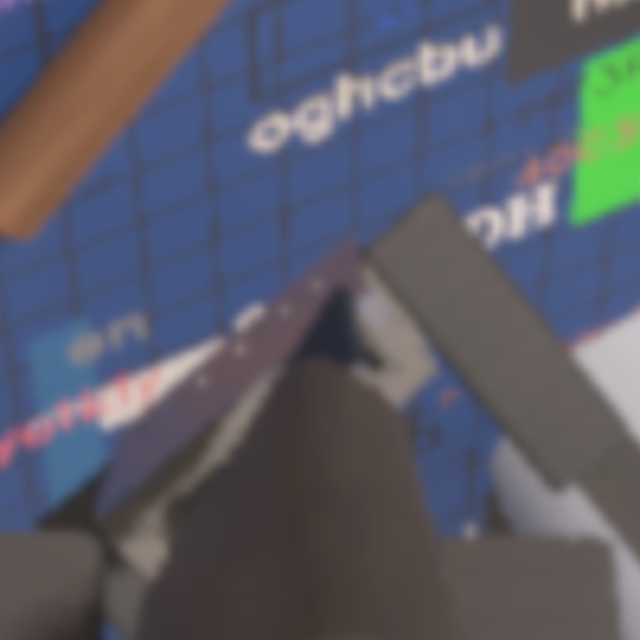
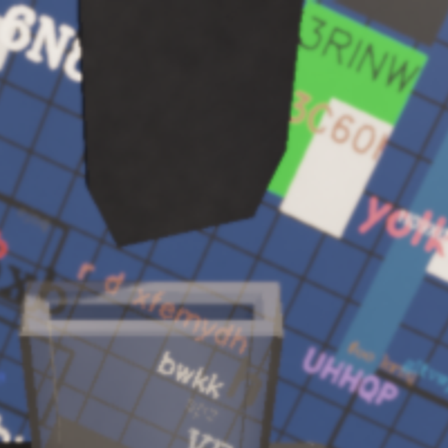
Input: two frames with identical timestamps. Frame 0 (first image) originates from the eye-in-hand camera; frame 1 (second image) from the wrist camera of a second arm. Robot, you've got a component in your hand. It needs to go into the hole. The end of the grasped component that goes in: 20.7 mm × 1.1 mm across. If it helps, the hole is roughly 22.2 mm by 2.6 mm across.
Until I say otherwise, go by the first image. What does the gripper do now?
Twist the component 18.7° clockwise, as seen from its back end. Shift the component 5.0 mm toward the bottom of the picture. Then guide it straight in.
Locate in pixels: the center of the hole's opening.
[264, 447]
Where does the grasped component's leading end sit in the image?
[270, 394]
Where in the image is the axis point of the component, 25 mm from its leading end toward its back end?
[271, 439]
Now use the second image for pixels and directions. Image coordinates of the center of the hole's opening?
[151, 305]
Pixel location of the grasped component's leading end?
[185, 231]
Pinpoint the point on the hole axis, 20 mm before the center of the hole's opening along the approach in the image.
[152, 148]
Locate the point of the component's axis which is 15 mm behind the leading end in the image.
[189, 105]
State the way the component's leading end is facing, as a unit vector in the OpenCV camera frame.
[0.01, 0.59, 0.81]
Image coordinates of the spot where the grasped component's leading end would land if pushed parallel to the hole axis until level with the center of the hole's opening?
[183, 283]
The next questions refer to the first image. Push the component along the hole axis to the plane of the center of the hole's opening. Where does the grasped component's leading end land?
[270, 383]
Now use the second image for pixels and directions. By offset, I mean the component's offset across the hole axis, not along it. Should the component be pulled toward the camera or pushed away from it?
pulled
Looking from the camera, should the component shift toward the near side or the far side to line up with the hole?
Near side
